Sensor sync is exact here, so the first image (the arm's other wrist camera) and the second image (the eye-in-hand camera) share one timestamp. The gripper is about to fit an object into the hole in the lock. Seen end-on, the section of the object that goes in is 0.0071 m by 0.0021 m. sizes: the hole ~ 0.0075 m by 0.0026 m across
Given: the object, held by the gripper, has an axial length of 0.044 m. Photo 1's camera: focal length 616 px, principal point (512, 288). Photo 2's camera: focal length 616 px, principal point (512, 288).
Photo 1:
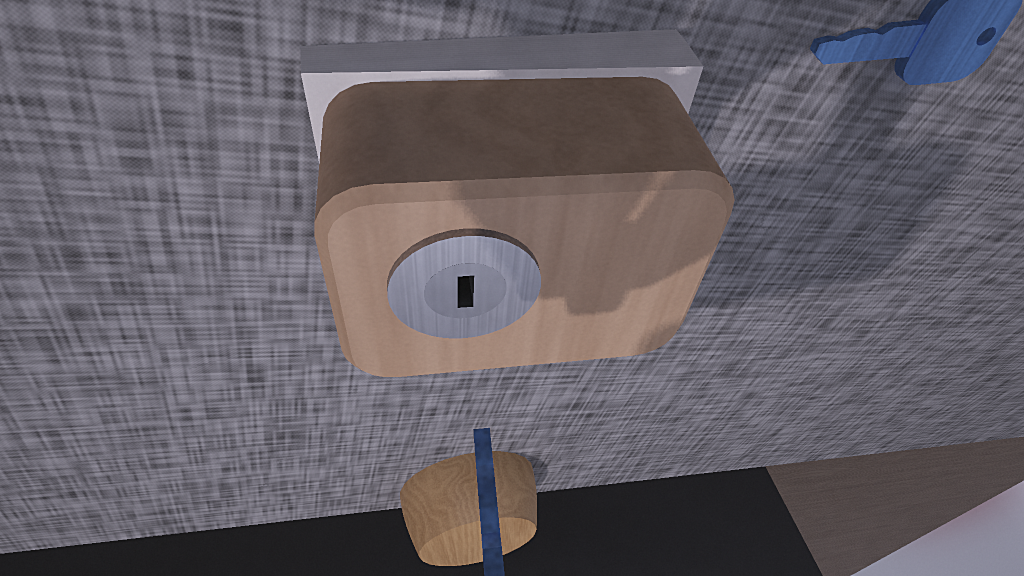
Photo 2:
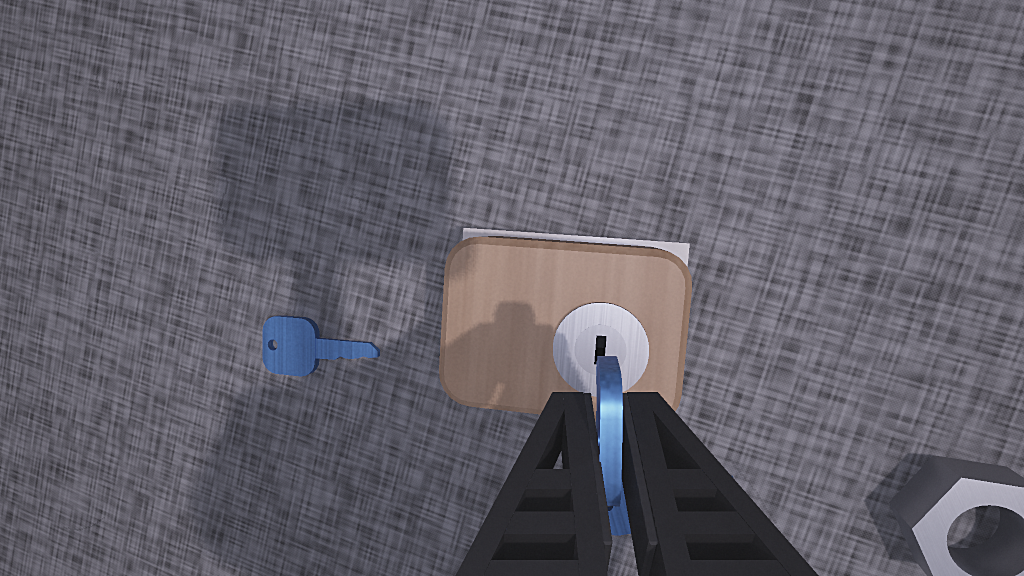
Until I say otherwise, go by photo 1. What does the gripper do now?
Tilt the object's rear end 2.4° right, pivoting on its tip. Turn it 3.9° clockwise, as seen from its rear end. Then push it straight in.
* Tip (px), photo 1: (481, 432)
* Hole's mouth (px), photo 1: (465, 291)
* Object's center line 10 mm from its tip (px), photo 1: (488, 507)
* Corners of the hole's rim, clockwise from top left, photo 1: (457, 276), (474, 275), (473, 306), (457, 307)
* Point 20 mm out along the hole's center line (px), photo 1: (480, 402)
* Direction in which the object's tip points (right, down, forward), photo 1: [-0.11, -0.74, 0.67]
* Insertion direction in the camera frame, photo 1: [-0.15, -0.75, 0.65]
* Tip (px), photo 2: (601, 374)
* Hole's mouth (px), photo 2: (600, 350)
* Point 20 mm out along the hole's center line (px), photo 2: (599, 367)
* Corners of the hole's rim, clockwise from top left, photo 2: (596, 335), (606, 336), (604, 365), (594, 364)
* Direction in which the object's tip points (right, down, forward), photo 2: [0.11, -0.11, 0.99]
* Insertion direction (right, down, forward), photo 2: [0.15, -0.09, 0.98]
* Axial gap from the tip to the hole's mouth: 25 mm
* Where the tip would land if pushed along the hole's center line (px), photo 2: (602, 351)
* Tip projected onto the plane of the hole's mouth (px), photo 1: (462, 290)
